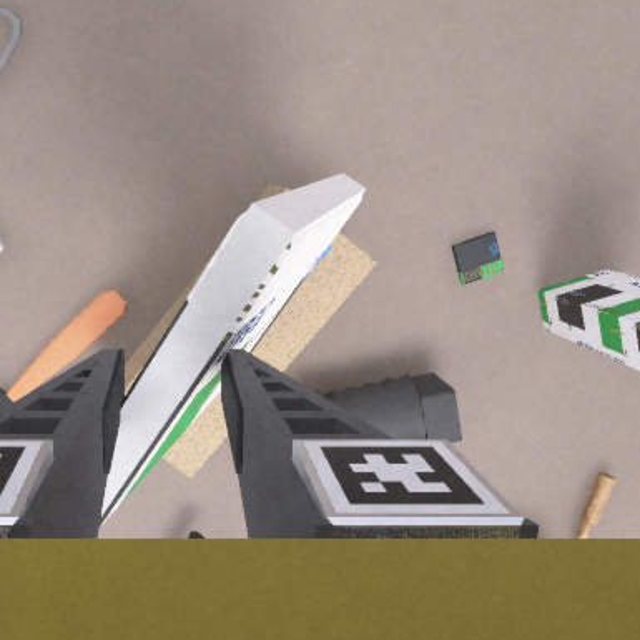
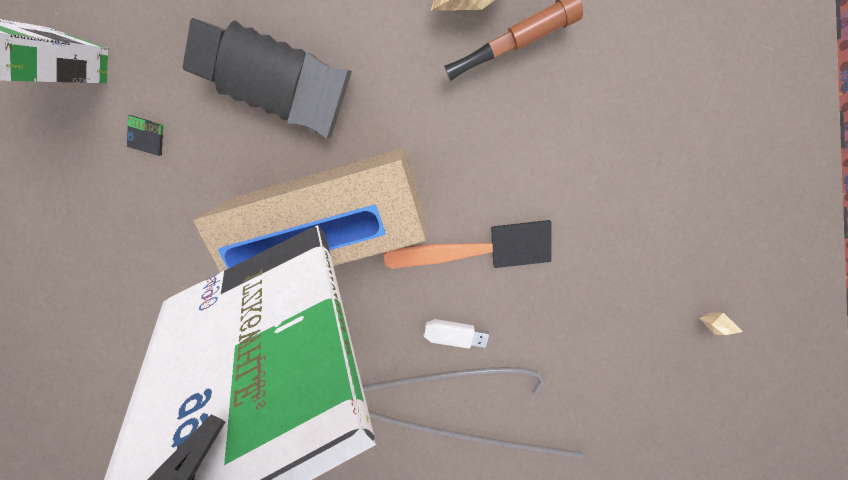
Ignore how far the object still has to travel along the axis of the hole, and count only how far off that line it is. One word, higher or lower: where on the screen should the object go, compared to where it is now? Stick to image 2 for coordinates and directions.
higher
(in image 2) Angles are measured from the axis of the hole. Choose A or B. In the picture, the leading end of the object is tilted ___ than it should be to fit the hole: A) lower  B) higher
B
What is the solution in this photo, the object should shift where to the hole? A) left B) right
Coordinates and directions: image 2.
B
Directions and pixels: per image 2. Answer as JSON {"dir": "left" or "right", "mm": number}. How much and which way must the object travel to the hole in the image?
{"dir": "right", "mm": 23.0}
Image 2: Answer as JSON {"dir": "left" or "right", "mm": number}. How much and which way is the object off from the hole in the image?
{"dir": "left", "mm": 23.0}
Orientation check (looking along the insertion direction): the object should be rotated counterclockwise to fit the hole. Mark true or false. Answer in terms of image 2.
False
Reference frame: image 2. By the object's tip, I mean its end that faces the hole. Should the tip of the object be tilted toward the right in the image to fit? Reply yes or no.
yes
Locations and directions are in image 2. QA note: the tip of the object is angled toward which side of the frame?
Left
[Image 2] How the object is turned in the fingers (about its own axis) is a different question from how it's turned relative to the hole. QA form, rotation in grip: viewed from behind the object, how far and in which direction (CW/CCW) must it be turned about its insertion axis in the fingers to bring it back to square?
31.5° CCW
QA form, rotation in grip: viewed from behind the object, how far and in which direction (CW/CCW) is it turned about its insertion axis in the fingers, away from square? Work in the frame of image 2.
31.5° CW
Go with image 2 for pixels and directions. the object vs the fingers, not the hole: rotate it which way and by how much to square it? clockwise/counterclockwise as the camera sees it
counterclockwise, 31.5°
